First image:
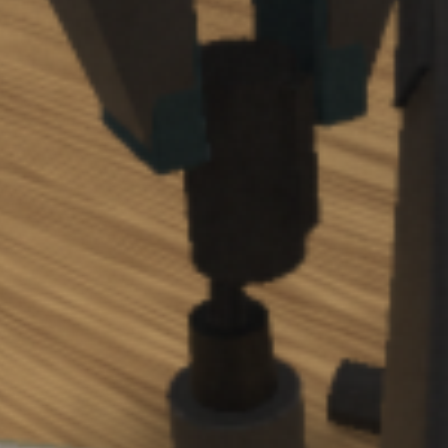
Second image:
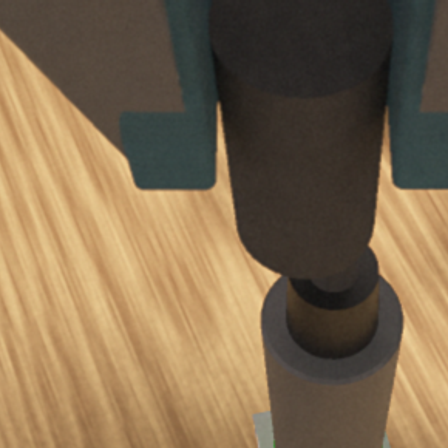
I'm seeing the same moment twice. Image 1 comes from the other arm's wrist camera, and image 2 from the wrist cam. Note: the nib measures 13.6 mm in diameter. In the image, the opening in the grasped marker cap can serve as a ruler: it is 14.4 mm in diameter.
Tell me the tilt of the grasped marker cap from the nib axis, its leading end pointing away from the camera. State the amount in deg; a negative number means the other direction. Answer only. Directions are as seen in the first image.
0

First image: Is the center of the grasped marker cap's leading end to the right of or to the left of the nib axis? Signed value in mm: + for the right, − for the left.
3.7
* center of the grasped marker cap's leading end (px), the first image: (248,255)
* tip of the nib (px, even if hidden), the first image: (224,266)
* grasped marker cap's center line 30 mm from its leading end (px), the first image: (235,69)
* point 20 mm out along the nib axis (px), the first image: (214,145)
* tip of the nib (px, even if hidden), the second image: (334,232)
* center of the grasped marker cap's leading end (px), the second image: (305,219)
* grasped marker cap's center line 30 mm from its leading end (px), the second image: (301,33)
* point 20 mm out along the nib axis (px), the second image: (338,124)
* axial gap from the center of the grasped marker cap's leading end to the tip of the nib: 1.2 mm
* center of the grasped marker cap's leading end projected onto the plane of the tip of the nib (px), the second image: (305,225)
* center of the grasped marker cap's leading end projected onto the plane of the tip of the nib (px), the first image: (249,262)
